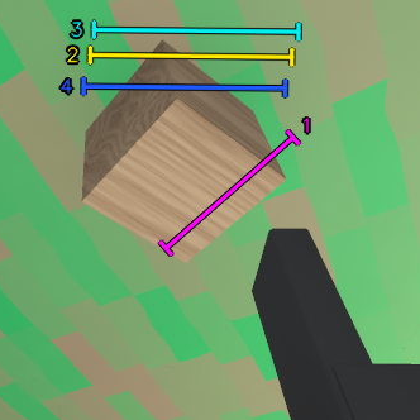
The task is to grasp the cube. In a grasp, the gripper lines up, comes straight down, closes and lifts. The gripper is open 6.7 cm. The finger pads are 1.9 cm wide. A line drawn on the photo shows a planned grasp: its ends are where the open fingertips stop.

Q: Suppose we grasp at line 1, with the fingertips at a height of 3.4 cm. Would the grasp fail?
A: No
